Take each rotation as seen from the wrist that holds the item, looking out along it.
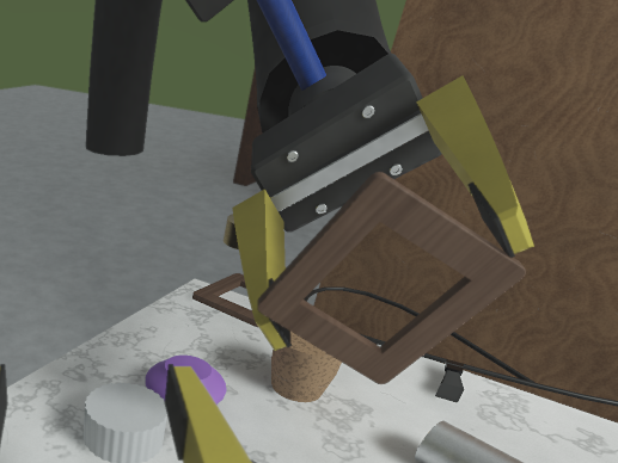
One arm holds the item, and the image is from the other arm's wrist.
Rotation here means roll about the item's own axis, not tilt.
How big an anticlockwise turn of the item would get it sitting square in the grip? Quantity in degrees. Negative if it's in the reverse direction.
25
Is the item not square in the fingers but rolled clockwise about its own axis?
yes
